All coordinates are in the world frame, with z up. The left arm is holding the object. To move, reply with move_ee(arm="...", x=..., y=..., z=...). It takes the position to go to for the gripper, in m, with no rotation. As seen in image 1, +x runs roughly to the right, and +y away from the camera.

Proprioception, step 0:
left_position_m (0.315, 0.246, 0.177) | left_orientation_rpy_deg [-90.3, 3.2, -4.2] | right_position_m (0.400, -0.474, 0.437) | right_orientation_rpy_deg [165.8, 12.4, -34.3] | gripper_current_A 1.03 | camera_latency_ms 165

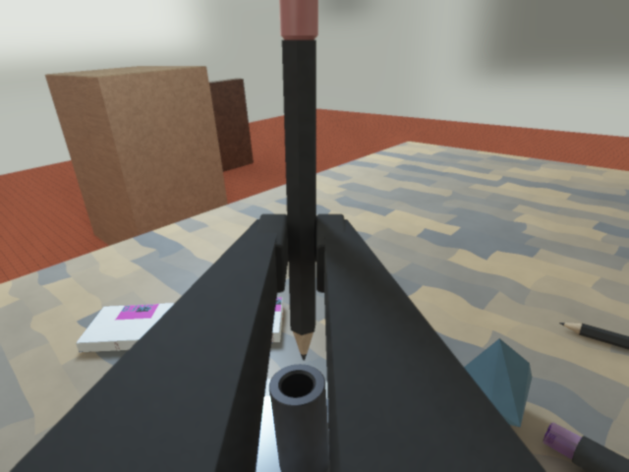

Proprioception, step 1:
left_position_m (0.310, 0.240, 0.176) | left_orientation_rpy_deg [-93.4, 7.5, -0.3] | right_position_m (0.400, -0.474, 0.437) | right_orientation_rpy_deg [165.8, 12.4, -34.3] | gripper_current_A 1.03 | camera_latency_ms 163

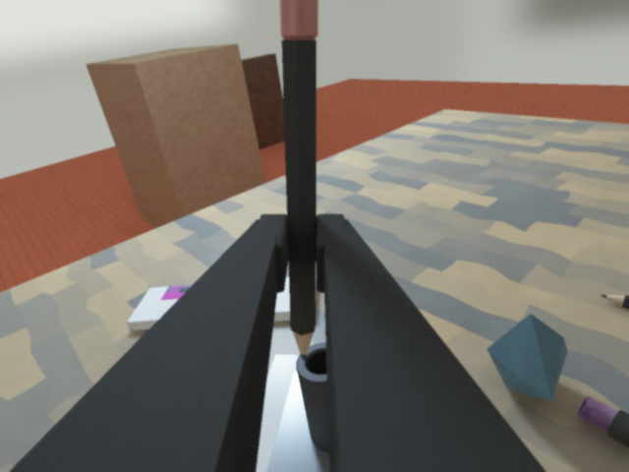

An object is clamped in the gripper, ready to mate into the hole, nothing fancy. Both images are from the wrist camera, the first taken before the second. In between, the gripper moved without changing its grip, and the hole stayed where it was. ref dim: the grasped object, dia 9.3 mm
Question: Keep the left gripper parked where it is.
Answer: move_ee(arm="left", x=0.310, y=0.240, z=0.176)
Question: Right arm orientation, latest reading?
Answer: [165.8, 12.4, -34.3]
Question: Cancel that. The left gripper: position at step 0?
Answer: (0.315, 0.246, 0.177)
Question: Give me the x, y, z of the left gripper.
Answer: (0.310, 0.240, 0.176)
